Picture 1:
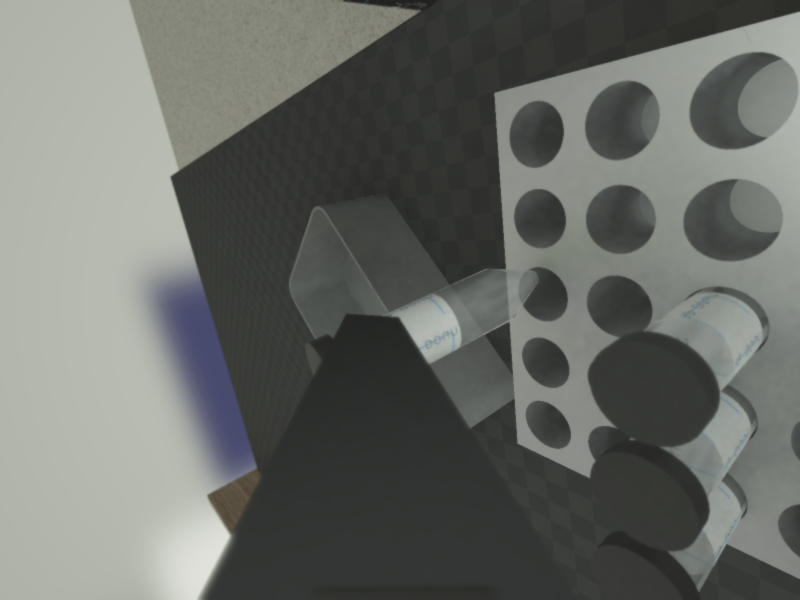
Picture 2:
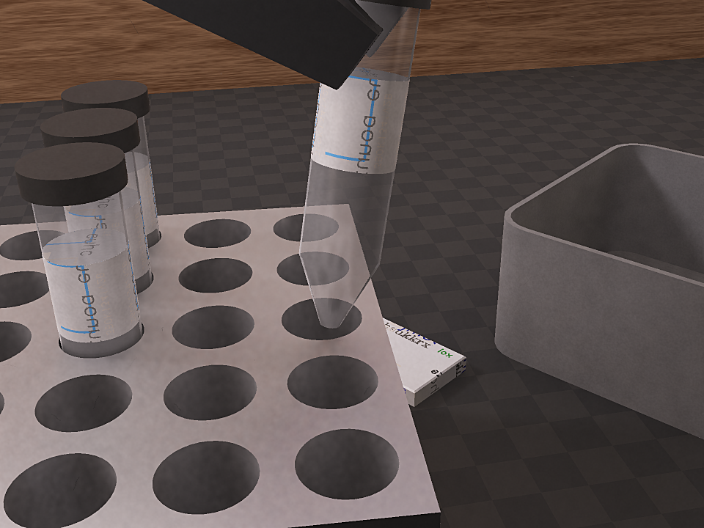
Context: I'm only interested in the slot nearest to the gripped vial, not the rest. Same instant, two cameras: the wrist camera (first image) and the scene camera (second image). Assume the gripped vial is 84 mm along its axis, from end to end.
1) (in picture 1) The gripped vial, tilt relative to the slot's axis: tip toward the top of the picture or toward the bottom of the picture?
Up

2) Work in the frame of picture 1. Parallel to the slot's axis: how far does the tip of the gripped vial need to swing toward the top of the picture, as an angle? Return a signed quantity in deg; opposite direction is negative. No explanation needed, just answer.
-2

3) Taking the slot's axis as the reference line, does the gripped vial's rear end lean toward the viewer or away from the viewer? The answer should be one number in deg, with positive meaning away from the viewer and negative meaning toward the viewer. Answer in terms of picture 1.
+12

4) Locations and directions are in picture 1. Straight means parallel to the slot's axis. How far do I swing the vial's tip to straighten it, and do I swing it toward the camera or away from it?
12°, away from the camera
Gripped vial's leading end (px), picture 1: [533, 277]
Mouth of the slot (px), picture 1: [541, 294]
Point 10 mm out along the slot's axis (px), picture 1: [525, 302]
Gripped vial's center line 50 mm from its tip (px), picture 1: [420, 332]
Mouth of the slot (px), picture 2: [321, 318]
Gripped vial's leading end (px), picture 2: [329, 324]
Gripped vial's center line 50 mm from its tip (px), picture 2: [358, 127]
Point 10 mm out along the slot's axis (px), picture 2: [320, 284]
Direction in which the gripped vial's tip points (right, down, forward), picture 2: [-0.14, 0.93, 0.33]
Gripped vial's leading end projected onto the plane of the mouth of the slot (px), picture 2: [330, 332]
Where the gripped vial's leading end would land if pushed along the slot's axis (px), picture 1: [537, 275]
